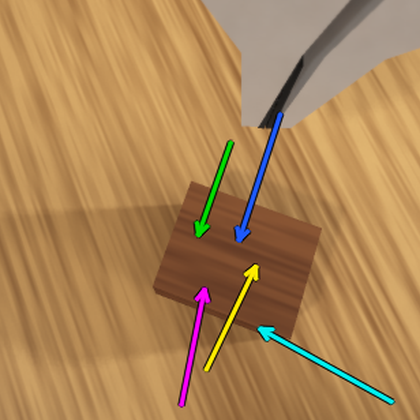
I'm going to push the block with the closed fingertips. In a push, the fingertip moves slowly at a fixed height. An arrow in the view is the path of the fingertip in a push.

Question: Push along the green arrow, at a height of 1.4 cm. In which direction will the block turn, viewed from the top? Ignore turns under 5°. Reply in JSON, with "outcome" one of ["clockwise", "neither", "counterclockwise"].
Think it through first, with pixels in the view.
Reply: The push goes from (230, 142) to (198, 234).
In the view, it goes mostly down.
The center of mass is at (233, 263).
The push's line passes left of the center of mass.
Pushing down, left of the center of mass, turns it counterclockwise.
Answer: {"outcome": "counterclockwise"}
